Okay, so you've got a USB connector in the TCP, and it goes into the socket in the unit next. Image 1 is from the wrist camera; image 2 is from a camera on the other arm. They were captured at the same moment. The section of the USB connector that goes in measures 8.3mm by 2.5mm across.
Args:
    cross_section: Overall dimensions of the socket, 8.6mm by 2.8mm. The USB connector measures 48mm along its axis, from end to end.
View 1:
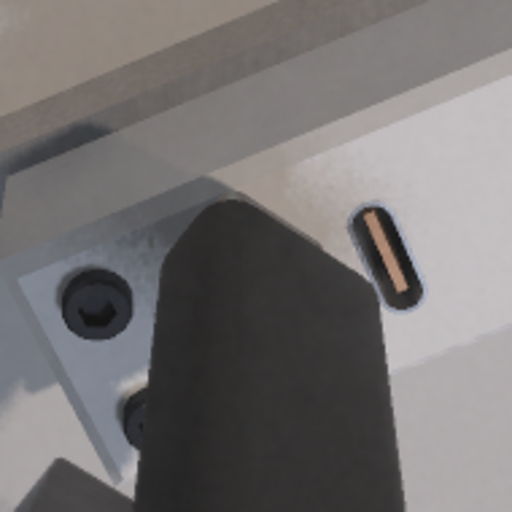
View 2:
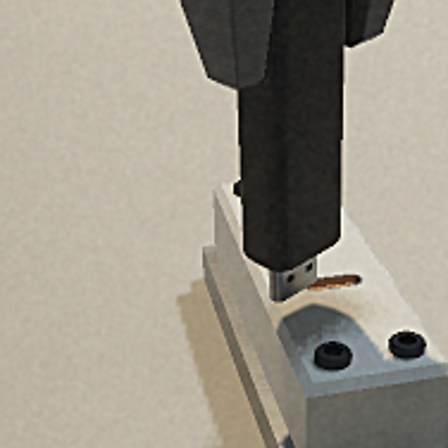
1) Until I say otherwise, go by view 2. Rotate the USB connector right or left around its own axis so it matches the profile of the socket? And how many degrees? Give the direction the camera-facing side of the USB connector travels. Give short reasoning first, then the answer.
Across its tip, its midline runs from (287, 286) to (300, 293)
Matched to the socket, that would run from (291, 284) to (295, 294)
So it's rolled about 32° right
Answer: left, 32 deg
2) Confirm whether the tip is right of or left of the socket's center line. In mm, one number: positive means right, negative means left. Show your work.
Tip at (293, 289), socket at (331, 282)
Gap along the axis ≈ 3.3 mm
Pushed straight in, it lands at (293, 309)
Its miss has a component of 38.0 px left
Scale that way ≈ 7.03 px/mm
Offset = 38.0 / 7.03 = 5.4 mm
Answer: -5.4
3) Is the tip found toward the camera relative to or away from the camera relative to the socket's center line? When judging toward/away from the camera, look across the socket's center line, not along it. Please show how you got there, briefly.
View 2: tip at (293, 289), socket at (331, 282)
View 1: tip at (269, 229), socket at (387, 258)
Let g be the gap along the axis, d the offset away from view 2's camera, and s the offset to the right in view 2
s ≈ -5.4 mm
In view 2 it looks -1.1 mm out along the axis: 0.87 g + 0.5 d + 0.01 s = -1.1
In view 1 it looks -6.9 mm across the axis (right is positive): 0.99 d - 0.16 s = -6.9
Solving: g = 3.3 mm, d = -7.8 mm
Answer: toward
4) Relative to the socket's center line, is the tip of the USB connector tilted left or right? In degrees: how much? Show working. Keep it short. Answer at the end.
Tip at (293, 289)
30 mm back along its center line: (291, 88)
If it were straight, that would be at (296, 81)
The difference has a component of 4.3 px left
At about 8.11 px/mm, that's 4.3 / 8.11 = 0.5 mm
Its back end leans asin(0.5 / 30) = 1° that way, so its tip points right
Answer: right, 1 deg
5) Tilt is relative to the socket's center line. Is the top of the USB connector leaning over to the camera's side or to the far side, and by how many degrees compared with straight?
To the camera's side, 5 degrees.
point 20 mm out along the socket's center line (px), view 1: (441, 438)
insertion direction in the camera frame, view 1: [-0.07, -0.29, 0.95]
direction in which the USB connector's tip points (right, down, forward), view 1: [0.01, -0.28, 0.96]
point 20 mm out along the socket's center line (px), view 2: (335, 155)
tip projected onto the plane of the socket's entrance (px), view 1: (265, 205)
